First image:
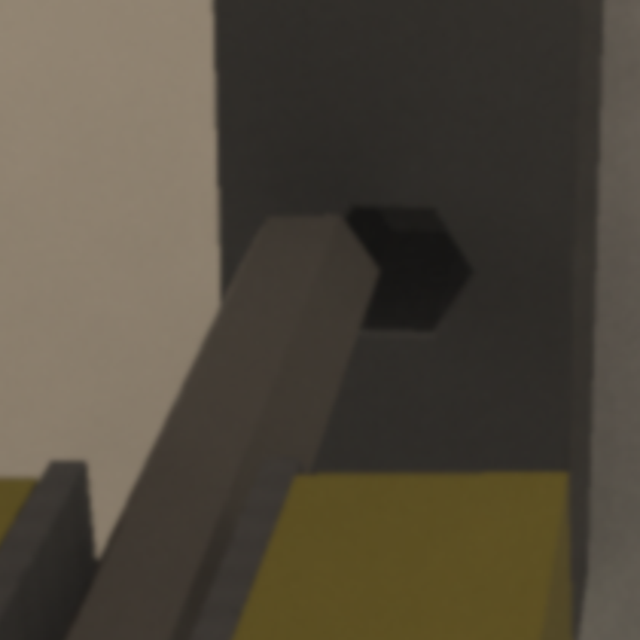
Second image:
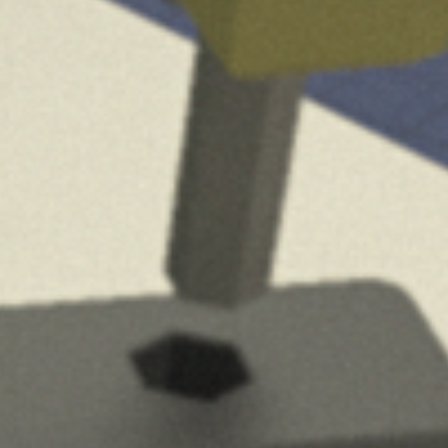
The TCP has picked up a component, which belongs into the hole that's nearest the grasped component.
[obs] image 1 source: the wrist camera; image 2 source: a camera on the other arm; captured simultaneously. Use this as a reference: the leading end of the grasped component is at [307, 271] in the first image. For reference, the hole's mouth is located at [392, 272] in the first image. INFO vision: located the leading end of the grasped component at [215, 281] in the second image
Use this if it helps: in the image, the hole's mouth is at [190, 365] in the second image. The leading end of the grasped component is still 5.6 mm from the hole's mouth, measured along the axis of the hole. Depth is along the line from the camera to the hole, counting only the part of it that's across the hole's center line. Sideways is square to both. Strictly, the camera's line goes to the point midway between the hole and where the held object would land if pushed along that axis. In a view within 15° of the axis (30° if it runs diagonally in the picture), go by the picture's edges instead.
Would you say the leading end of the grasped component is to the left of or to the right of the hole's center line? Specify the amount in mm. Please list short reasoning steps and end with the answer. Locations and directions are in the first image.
Leading end at [307, 271], hole at [392, 272]
Gap along the axis ≈ 5.6 mm
Pushed straight in, it lands at [325, 231]
Its miss has a component of 77.7 px left
Scale that way ≈ 14.31 px/mm
Offset = 77.7 / 14.31 = 5.4 mm
Final answer: left, 5.4 mm

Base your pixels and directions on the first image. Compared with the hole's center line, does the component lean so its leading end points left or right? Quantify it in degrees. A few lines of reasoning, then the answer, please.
Leading end at [307, 271]
30 mm back along its center line: [191, 553]
If it were straight, that would be at [183, 552]
The difference has a component of 7.7 px right
At about 19.04 px/mm, that's 7.7 / 19.04 = 0.4 mm
Its tail end leans asin(0.4 / 30) = 1° that way, so its leading end points left
Final answer: left, 1 degree

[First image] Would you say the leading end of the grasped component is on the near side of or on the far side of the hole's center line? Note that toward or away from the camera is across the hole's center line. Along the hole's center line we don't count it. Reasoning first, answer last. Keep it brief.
The first image: leading end at [307, 271], hole at [392, 272]
The second image: leading end at [215, 281], hole at [190, 365]
Let g be the gap along the axis, d the offset away from the first image's camera, and s the offset to the right in the first image
s ≈ -5.4 mm
In the first image it looks 1.6 mm out along the axis: 0.51 g + 0.86 d + 0.03 s = 1.6
In the second image it looks 7.7 mm out along the axis: 0.84 g - 0.01 d - 0.55 s = 7.7
Solving: g = 5.6 mm, d = -1.3 mm
Final answer: near side
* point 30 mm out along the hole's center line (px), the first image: [297, 538]
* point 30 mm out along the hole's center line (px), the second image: [235, 64]
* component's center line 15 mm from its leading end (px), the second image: [239, 134]
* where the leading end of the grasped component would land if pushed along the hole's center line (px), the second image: [207, 333]
